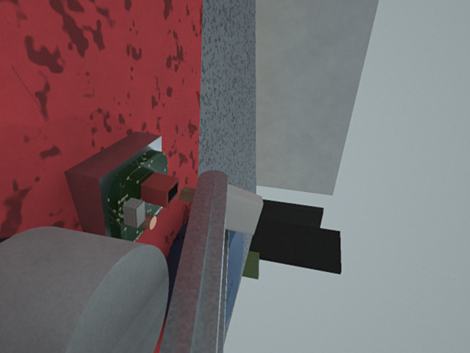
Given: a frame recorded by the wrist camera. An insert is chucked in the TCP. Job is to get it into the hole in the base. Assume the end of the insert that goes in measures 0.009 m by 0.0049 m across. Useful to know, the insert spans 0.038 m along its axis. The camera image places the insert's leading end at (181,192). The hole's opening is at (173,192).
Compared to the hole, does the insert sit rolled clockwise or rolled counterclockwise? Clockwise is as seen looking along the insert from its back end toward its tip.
Clockwise

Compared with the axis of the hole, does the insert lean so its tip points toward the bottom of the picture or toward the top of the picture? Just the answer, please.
Up

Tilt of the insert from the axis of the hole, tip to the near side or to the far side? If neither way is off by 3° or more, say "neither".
Near side

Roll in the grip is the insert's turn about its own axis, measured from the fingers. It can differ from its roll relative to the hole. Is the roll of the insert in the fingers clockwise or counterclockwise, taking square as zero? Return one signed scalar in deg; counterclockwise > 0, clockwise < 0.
-26

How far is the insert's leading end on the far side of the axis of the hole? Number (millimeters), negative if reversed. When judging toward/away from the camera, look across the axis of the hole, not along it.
-1.2
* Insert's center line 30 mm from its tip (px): (241,210)
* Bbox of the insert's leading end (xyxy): [178, 186, 184, 199]
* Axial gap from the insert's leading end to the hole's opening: 4.6 mm
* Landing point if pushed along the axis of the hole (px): (172,190)
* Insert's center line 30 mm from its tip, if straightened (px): (241,208)
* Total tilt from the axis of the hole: 10°
